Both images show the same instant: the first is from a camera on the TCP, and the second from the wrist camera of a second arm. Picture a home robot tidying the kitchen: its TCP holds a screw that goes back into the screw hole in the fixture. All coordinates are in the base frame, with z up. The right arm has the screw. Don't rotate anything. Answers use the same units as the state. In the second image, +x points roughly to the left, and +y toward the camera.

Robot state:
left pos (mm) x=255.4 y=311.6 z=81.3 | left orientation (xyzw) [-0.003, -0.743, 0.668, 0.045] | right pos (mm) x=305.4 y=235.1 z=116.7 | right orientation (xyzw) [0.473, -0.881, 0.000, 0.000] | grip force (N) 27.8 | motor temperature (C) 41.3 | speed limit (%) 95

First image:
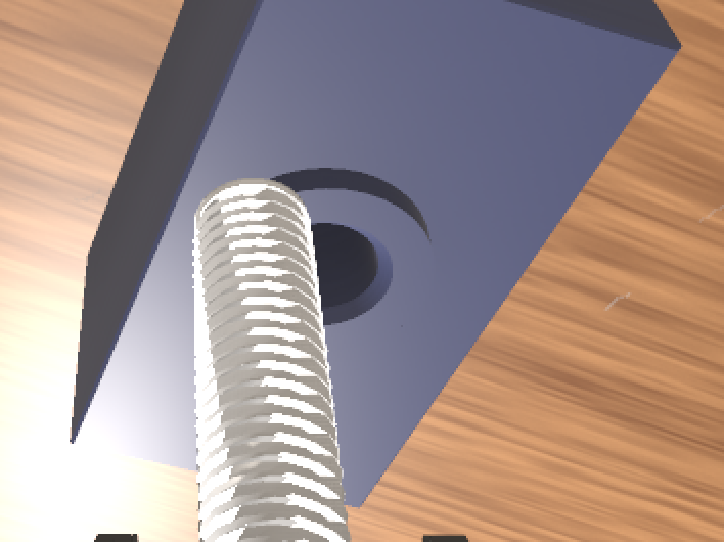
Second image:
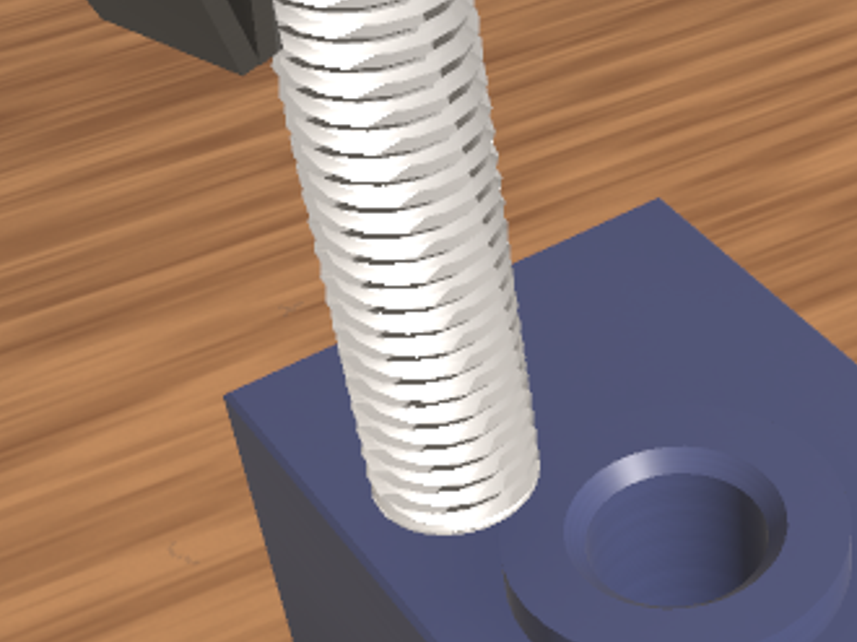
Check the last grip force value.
27.8 N
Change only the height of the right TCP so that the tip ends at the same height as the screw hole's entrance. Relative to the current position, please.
x=0.0 y=0.0 z=-6.5
